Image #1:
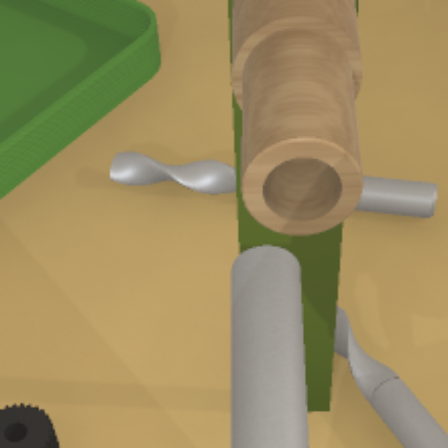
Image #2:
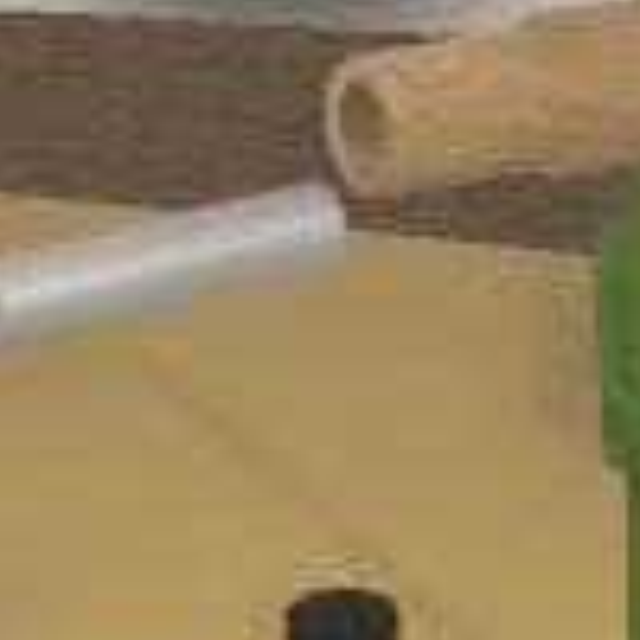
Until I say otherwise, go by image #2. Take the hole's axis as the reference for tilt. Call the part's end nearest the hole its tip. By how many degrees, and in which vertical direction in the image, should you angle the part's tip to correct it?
2° down
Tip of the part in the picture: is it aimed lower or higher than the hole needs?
higher
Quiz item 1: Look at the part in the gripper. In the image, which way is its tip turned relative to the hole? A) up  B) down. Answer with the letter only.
A
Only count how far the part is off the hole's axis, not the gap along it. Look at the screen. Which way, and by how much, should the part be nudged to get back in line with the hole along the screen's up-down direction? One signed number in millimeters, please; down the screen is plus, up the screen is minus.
-12.4 mm
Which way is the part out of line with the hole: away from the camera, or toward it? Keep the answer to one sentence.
It is out of line away from the camera.
